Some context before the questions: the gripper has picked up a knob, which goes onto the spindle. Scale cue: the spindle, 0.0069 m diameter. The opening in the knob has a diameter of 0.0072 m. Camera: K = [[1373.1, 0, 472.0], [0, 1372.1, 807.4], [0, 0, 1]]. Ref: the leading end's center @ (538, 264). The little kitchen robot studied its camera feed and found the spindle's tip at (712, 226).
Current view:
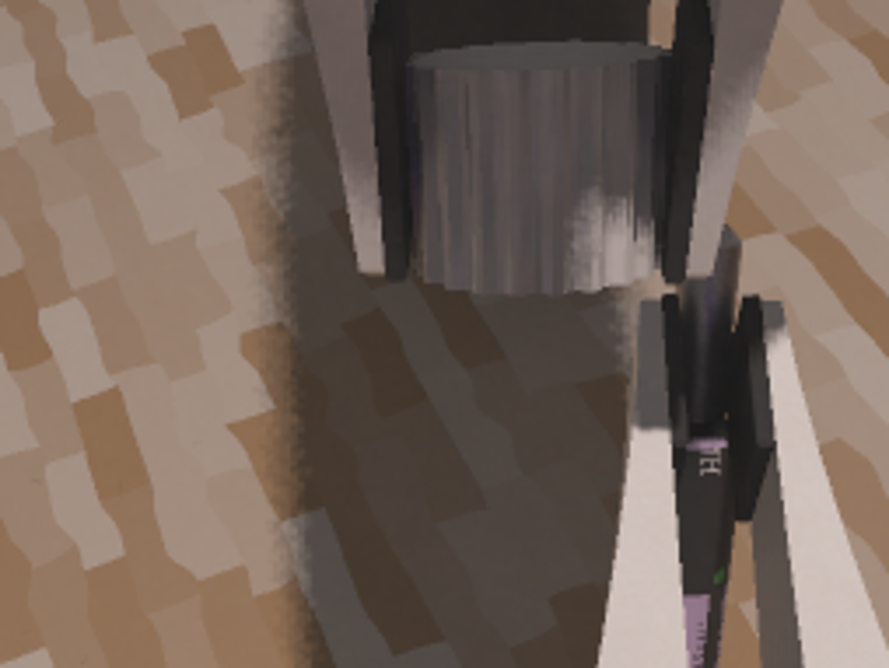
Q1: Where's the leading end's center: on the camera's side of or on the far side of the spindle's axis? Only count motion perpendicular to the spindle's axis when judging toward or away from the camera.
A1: Camera's side
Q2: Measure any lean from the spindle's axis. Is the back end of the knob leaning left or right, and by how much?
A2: Left, 2°
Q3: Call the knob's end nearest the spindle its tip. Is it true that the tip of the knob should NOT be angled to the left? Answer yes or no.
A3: no
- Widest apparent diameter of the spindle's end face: 35 px
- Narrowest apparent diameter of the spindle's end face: 7 px
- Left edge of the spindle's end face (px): (694, 225)
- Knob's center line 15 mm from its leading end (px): (536, 79)
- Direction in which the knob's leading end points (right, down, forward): [0.04, 0.83, 0.56]
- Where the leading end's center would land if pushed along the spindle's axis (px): (538, 289)
